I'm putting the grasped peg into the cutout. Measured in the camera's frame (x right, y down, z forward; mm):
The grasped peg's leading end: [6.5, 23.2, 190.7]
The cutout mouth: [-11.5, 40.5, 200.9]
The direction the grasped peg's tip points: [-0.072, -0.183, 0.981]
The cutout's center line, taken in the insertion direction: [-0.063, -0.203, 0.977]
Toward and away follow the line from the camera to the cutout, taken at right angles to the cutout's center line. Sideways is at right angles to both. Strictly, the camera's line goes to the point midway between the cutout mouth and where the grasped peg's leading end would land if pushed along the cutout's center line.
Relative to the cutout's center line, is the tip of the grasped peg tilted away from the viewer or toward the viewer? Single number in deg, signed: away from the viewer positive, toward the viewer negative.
1
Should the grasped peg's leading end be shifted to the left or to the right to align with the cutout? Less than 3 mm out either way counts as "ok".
left
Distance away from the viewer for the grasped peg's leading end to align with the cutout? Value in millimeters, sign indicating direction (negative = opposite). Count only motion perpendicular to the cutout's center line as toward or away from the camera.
16.6
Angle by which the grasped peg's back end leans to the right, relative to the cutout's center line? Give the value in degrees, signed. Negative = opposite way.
1
